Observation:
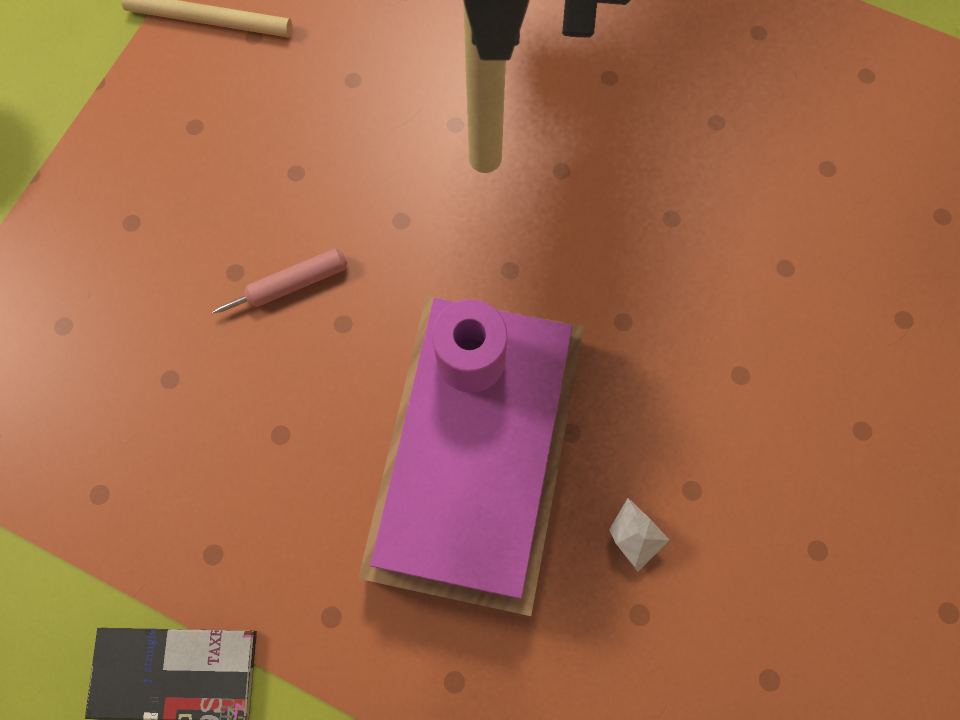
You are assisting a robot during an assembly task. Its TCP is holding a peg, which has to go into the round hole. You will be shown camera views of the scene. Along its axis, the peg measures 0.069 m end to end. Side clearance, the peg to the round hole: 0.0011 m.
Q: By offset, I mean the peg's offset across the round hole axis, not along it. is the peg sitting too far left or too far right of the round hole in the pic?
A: too far right
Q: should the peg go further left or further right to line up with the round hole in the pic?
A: further left
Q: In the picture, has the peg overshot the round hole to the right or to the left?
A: It has overshot to the right.
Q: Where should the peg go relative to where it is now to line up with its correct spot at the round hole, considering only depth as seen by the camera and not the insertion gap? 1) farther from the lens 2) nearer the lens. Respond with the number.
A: 2
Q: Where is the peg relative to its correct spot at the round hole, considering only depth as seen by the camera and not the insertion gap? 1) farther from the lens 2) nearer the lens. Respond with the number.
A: 1
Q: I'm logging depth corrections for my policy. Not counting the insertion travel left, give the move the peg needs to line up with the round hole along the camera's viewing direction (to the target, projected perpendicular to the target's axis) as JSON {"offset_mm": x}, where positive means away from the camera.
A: {"offset_mm": -18.3}
